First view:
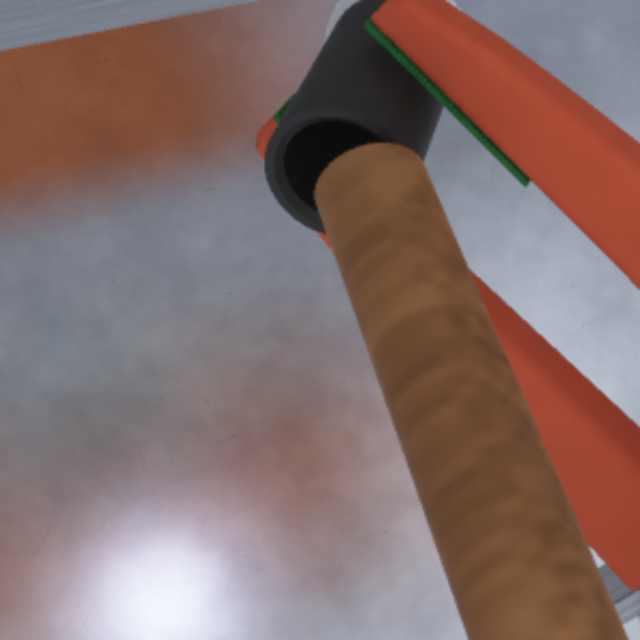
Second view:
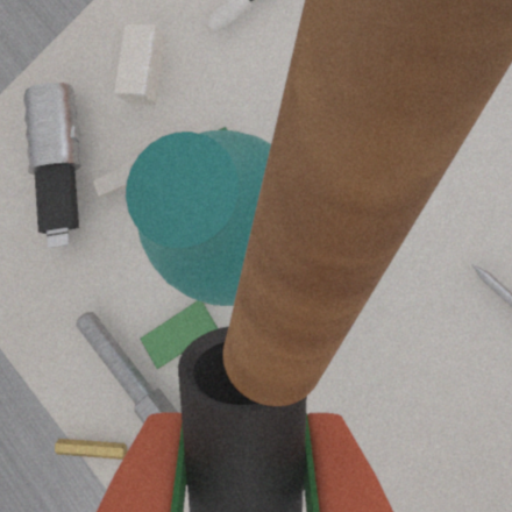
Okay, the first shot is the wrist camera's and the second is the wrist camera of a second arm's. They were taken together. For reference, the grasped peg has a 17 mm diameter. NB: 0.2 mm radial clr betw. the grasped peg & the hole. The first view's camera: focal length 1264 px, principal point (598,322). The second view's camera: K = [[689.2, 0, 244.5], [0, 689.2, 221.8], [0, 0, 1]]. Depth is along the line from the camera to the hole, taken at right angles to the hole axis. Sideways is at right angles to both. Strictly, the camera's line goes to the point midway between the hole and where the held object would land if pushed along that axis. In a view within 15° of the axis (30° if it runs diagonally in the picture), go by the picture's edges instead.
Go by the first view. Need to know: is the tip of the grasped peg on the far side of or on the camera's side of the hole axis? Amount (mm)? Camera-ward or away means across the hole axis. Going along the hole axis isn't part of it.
Camera's side, 3.8 mm
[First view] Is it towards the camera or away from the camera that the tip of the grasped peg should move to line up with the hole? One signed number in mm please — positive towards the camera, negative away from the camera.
-3.8
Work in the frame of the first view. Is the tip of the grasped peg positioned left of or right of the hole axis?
Right
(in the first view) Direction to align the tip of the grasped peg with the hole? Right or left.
Left
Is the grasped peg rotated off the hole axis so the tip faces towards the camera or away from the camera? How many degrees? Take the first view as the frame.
Towards, 3°
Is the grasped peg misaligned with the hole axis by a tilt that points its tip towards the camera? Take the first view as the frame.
Yes
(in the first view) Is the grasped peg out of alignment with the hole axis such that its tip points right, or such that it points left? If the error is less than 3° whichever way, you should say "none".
Left
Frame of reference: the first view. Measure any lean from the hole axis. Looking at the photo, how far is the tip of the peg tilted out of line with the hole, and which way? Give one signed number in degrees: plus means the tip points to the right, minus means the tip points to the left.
-30°
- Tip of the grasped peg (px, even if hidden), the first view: (369,181)
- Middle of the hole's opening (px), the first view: (338,175)
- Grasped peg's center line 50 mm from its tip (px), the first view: (472,446)
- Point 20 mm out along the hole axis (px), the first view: (305,246)
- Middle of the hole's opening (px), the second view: (242,364)
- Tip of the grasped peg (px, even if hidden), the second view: (272,358)
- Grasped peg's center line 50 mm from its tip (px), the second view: (341,189)
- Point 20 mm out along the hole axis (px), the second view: (240,268)
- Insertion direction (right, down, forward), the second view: [0.01, 0.88, 0.48]
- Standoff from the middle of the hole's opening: 3.9 mm
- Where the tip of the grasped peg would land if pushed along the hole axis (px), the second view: (272,376)
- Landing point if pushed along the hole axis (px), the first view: (375,168)
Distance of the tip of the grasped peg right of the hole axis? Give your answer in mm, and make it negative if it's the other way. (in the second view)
5.2
